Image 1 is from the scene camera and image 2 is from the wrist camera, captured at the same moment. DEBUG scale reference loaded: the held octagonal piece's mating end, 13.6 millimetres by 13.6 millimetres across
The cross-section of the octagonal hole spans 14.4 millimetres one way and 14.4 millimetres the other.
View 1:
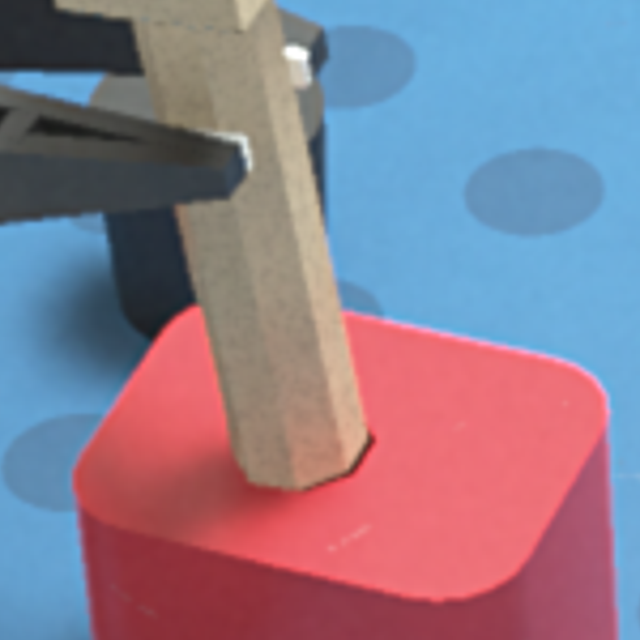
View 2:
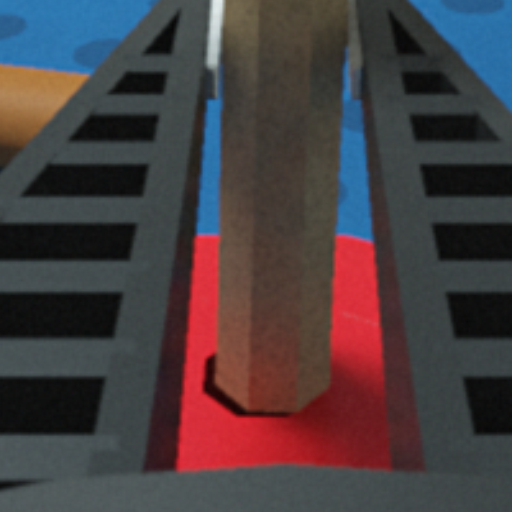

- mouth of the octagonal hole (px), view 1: (304, 443)
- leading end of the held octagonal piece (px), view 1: (300, 445)
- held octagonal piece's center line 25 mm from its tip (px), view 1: (260, 265)
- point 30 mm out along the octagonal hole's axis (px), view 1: (284, 227)
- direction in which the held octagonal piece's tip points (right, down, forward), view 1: [0.10, 0.80, 0.60]
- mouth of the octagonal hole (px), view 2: (262, 374)
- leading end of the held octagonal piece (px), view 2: (272, 367)
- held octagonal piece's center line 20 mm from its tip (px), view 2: (277, 226)
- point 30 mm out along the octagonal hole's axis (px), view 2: (262, 146)
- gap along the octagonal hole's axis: 0.9 mm
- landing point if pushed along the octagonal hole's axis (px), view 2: (272, 374)
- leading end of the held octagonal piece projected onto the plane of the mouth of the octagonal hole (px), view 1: (300, 451)
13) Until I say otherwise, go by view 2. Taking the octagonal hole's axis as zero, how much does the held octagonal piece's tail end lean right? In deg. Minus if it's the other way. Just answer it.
2
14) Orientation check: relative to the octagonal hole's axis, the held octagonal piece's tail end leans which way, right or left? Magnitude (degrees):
2° right
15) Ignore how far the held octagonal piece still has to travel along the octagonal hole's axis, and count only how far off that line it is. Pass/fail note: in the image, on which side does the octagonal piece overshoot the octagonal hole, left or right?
Right
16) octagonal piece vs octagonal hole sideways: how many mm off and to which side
1.2 mm, right
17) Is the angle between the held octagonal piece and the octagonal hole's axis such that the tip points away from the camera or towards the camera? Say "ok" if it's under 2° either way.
away
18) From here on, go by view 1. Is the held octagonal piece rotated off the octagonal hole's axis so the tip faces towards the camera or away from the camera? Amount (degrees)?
1° towards
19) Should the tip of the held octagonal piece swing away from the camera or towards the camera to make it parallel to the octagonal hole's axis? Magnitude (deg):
1° away
